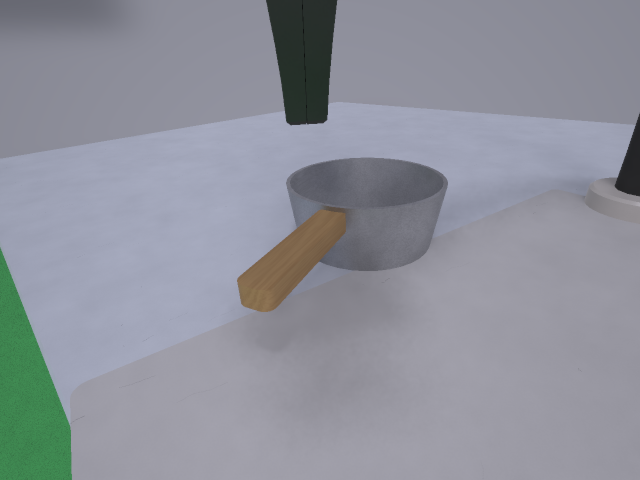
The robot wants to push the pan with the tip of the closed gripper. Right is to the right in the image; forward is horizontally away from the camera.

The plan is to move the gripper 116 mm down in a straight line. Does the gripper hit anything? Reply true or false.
false
